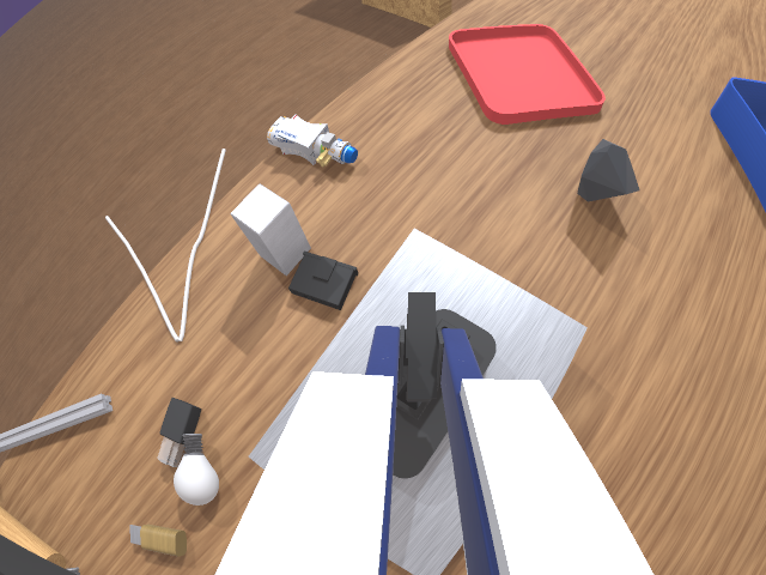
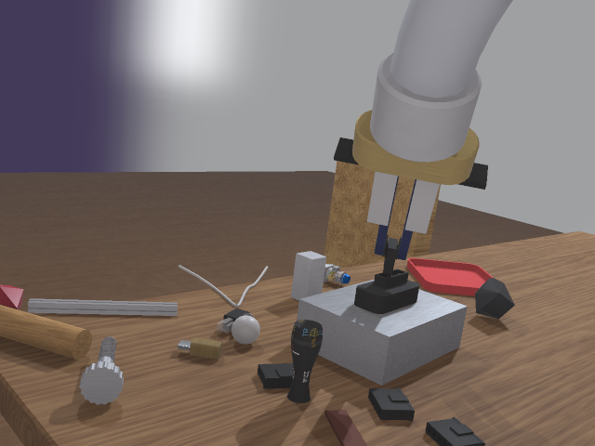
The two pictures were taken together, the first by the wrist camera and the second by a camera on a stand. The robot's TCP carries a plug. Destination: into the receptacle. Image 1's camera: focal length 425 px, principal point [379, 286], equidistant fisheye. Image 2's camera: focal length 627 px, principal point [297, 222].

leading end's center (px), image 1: [418, 358]
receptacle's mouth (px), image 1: [430, 367]
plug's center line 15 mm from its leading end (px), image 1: [420, 350]
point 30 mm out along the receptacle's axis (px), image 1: [433, 347]
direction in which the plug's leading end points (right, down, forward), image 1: [0.03, 0.34, 0.94]
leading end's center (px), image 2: [387, 268]
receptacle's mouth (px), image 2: [392, 273]
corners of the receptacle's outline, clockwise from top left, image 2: [378, 274], [397, 269], [405, 272], [386, 277]
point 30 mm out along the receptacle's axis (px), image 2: [397, 242]
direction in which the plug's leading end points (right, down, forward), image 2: [-0.16, 0.95, 0.28]
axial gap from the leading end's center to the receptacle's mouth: 3.2 mm
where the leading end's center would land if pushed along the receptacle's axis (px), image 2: [387, 271]
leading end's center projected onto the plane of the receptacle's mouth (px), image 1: [418, 359]
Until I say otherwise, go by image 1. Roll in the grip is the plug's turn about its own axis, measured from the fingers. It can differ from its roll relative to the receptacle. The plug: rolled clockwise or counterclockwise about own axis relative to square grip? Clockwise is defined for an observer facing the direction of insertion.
counterclockwise
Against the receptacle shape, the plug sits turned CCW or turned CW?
CCW
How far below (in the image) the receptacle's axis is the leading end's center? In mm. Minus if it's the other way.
-3.0
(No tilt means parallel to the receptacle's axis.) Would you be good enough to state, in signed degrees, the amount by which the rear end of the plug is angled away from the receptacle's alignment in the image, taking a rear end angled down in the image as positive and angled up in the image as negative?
+3°
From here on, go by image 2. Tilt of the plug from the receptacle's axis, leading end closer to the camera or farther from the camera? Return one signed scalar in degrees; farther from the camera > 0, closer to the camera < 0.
3
